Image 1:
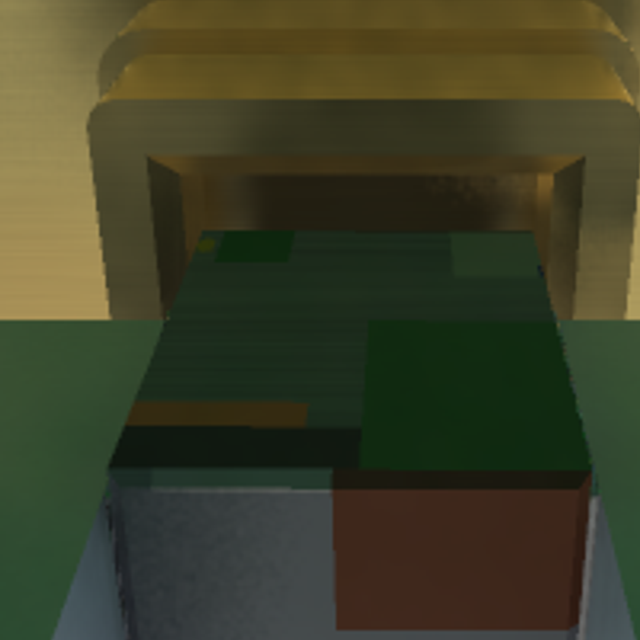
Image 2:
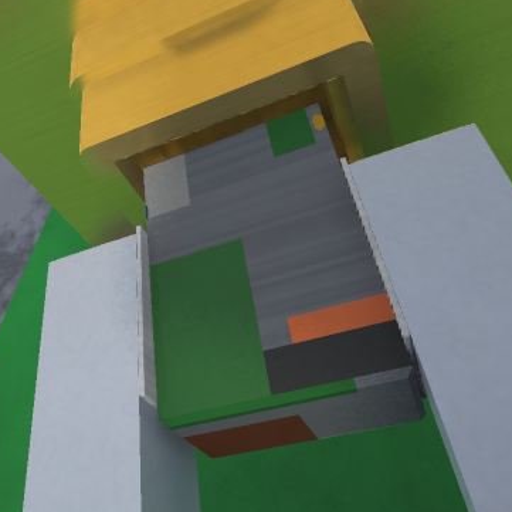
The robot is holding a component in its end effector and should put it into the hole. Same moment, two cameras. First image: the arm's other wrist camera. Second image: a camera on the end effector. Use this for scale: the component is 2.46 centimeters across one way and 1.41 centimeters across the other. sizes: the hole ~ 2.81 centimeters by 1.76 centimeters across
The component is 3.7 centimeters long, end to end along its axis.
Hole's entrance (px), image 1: (367, 293)
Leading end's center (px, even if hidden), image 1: (368, 314)
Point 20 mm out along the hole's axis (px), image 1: (360, 415)
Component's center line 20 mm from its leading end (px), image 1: (361, 437)
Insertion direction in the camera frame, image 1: [0.00, -0.50, 0.86]
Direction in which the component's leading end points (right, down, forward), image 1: [0.00, -0.50, 0.87]
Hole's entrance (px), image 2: (245, 171)
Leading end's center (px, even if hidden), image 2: (241, 165)
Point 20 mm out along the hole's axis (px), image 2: (270, 288)
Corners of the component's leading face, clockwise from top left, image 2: (149, 165), (312, 105), (332, 165), (184, 215)
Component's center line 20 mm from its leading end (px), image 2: (266, 284)
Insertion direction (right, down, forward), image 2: [-0.04, -0.78, 0.63]
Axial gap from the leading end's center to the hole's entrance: 0.2 mm
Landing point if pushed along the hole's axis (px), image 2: (241, 164)
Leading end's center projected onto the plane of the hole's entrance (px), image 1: (369, 312)
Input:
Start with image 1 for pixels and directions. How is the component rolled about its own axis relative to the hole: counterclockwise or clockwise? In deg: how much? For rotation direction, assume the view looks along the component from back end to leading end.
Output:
0 degrees
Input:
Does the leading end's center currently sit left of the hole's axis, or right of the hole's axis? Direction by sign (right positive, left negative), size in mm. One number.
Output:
0.2
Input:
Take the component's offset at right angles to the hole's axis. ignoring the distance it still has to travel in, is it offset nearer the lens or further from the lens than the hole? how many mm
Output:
further from the lens, 1.6 mm
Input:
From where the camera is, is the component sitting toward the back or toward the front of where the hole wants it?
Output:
back
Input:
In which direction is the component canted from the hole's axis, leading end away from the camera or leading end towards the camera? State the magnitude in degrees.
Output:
0 degrees
